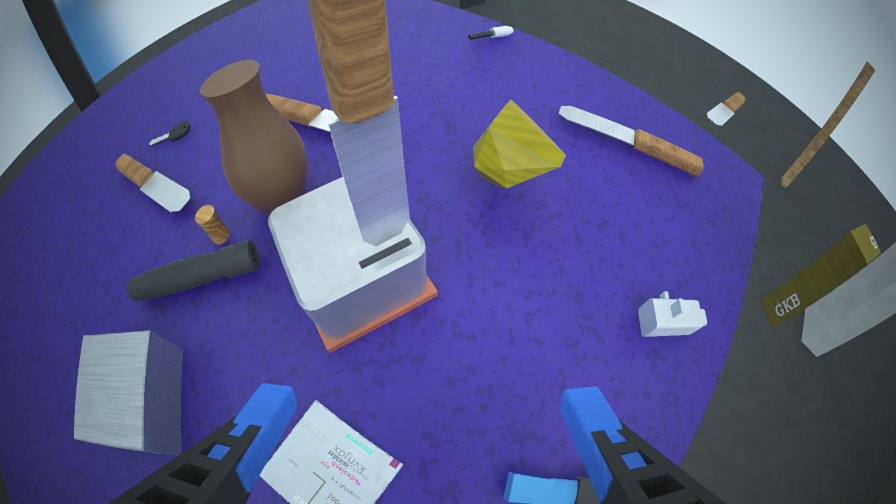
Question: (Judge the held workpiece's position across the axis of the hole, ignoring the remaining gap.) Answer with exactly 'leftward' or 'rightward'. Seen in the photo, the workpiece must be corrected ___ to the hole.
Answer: leftward
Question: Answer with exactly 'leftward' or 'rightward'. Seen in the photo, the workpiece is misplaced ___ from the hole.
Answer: rightward
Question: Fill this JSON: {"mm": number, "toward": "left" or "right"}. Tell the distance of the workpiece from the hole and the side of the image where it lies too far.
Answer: {"mm": 2, "toward": "right"}
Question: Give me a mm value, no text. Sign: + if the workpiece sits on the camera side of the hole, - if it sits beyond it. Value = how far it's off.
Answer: -4
